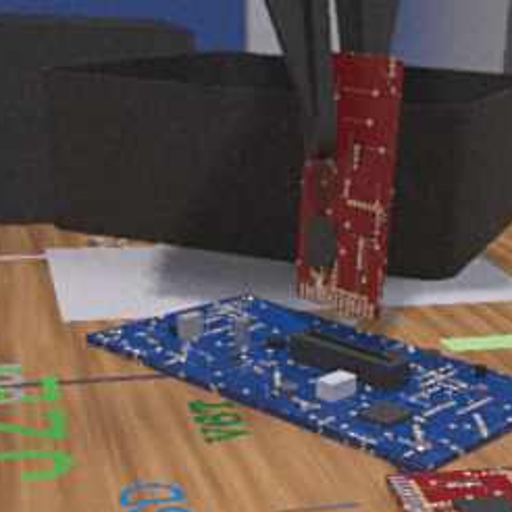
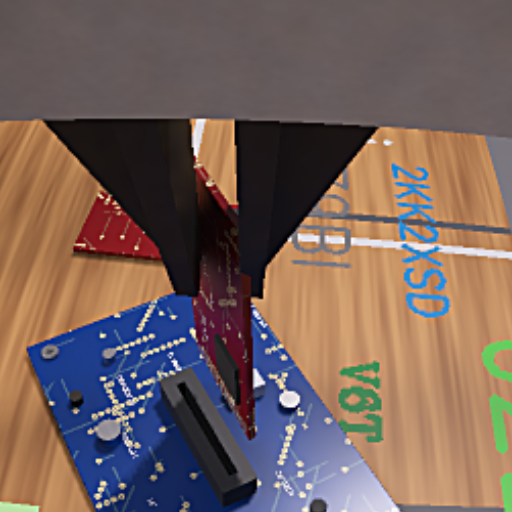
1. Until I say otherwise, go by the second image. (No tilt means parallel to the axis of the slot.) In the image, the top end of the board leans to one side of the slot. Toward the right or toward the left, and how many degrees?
Toward the left, 3°
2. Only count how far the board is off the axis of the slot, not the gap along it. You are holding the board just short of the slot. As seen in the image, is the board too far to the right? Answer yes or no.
Yes
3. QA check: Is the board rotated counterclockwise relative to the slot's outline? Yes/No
No
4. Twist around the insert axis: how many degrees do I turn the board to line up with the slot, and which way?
2°, counterclockwise
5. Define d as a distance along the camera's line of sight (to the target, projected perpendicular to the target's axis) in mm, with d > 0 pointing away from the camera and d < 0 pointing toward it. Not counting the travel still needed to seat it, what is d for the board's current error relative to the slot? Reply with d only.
1.8
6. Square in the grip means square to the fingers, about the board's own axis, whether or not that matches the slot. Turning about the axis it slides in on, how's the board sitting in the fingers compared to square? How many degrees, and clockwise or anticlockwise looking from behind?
27 degrees anticlockwise
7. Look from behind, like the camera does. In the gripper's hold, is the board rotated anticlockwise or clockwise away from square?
It's rotated anticlockwise by 27 degrees.
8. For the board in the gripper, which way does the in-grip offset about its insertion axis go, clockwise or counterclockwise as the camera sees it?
counterclockwise
